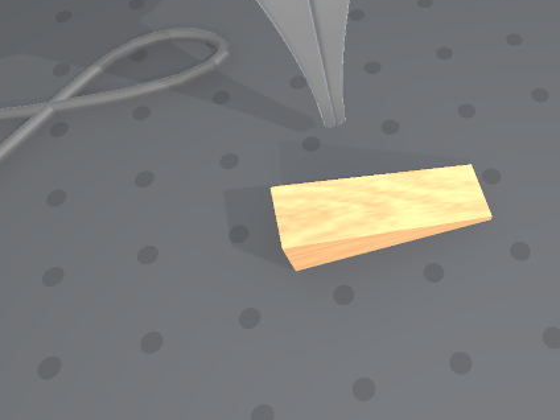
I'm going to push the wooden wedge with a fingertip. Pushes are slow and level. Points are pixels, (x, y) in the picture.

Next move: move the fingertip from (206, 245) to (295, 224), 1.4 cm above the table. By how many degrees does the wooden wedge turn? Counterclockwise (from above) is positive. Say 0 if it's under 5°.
0
